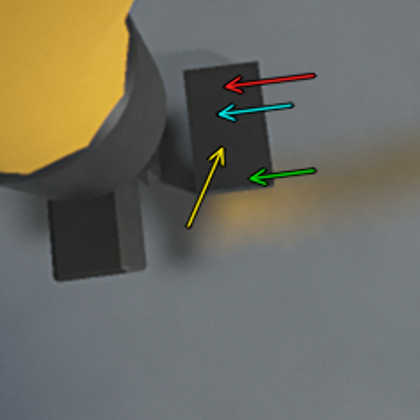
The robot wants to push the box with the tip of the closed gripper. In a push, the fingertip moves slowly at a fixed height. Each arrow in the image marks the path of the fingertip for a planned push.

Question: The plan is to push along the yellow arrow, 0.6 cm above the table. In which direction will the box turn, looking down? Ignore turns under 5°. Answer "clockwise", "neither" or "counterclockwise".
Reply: neither
